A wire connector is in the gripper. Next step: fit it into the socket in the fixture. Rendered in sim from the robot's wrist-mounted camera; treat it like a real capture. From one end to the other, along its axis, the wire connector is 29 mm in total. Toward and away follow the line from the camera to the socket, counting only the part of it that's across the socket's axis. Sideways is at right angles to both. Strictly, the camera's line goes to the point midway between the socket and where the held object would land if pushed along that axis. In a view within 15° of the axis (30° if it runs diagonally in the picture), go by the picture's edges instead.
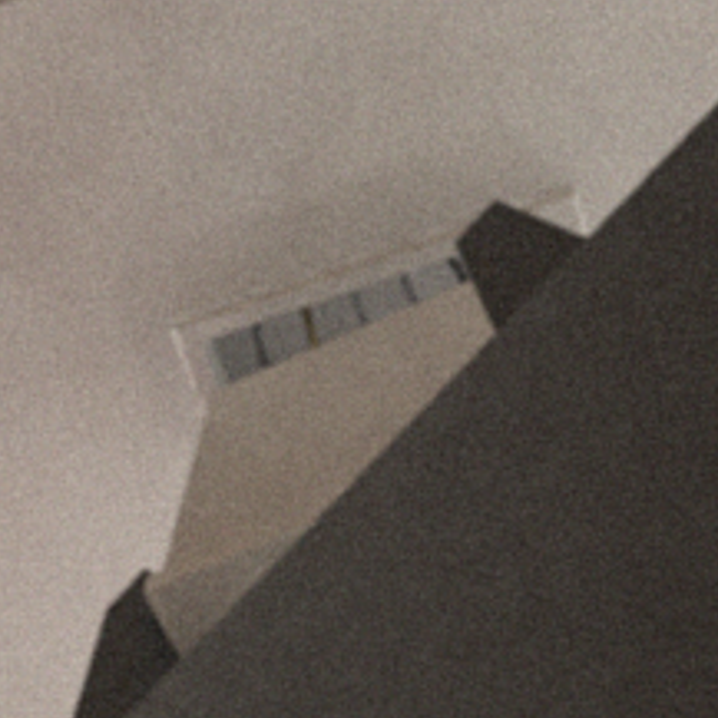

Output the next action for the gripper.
Tilt the wire connector's rear end 10 degrees right, pivoting on its leading end. Twist it 9 degrees clockwise, as seen from its rear end. Then guide it straight in.

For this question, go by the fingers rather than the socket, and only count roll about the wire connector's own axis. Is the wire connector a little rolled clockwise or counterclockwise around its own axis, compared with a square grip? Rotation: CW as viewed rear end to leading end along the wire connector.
Clockwise

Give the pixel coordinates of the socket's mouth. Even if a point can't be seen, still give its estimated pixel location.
(402, 348)

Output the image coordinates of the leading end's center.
(415, 379)

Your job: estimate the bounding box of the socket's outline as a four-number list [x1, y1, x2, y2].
[200, 220, 603, 474]

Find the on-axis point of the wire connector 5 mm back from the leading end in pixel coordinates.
(414, 409)

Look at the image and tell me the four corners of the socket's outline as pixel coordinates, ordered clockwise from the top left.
(200, 341), (560, 220), (603, 356), (248, 474)

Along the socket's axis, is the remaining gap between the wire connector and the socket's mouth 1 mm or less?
No

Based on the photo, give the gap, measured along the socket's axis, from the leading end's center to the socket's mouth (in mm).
6.8 mm

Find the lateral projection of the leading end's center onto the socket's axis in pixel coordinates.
(415, 381)

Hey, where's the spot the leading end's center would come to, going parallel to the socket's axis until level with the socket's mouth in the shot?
(402, 347)

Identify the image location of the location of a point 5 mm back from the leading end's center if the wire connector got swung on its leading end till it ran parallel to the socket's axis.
(425, 405)
